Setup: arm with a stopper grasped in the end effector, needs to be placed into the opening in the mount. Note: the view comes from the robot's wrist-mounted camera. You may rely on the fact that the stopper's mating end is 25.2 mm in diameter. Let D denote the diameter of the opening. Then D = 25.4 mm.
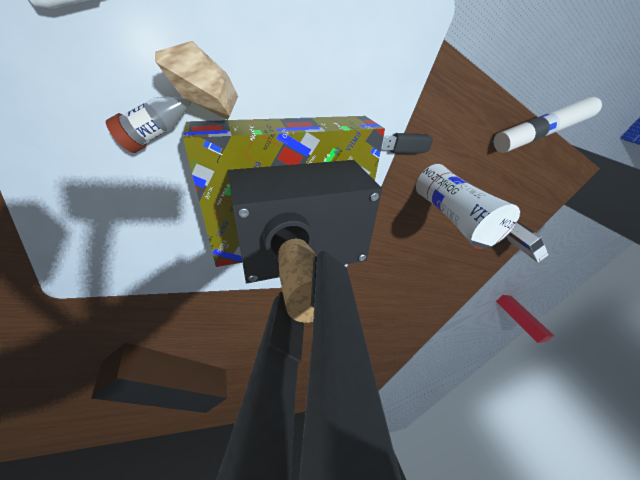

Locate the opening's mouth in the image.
(290, 242)

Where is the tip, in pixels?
(294, 252)

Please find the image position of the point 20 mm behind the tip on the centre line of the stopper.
(301, 271)

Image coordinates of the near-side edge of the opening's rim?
(284, 227)

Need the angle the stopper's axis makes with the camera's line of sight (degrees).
35

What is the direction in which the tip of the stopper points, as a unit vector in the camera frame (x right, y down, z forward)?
[-0.29, -0.50, 0.82]

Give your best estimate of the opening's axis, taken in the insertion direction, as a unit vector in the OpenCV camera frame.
[-0.31, -0.61, 0.73]

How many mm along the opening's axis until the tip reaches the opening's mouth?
10.1 mm

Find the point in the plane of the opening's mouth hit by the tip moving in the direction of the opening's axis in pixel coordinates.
(290, 242)

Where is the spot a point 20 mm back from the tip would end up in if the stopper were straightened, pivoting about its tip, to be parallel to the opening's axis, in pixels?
(302, 275)

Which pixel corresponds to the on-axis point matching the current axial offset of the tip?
(294, 252)

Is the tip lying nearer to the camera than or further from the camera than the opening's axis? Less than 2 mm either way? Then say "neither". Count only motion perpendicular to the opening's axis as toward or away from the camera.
neither

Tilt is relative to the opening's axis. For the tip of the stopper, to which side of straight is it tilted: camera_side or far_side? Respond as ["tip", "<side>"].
["tip", "far_side"]

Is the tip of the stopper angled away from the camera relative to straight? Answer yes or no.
yes

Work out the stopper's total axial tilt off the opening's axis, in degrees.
8
